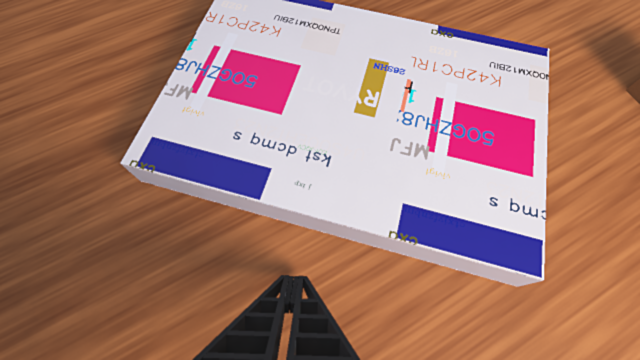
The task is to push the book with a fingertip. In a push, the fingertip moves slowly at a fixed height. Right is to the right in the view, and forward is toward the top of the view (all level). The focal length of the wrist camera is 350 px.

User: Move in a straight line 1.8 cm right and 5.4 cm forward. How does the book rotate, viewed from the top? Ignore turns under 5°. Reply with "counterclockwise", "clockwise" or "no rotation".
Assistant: no rotation

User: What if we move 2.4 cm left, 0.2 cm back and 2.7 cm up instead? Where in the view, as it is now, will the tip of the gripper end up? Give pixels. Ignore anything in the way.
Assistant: [222, 274]

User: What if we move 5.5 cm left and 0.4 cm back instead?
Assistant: [163, 289]
